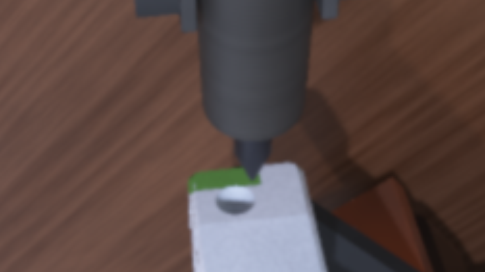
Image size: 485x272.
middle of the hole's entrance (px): (235,200)
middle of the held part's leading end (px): (252,178)
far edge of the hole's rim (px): (235,186)
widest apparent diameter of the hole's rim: 40 px
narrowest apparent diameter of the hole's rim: 28 px
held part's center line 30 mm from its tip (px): (254,46)
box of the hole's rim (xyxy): [215, 186, 255, 214]
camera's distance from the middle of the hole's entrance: 15.1 cm
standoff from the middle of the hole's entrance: 7.7 mm
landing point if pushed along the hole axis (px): (252,214)
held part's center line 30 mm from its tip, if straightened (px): (252,6)
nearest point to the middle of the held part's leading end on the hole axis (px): (234,164)

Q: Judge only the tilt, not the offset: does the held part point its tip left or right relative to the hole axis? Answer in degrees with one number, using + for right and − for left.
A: -0.3

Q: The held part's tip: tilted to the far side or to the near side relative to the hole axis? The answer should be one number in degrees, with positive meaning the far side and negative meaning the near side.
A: 13.4

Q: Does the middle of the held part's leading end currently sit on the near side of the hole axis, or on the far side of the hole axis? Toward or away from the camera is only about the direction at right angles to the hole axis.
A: near side

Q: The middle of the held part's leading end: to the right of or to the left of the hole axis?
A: right

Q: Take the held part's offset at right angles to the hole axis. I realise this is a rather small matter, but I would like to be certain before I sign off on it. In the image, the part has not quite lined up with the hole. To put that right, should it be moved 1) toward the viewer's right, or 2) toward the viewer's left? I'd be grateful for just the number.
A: 2
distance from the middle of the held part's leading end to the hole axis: 4.0 mm
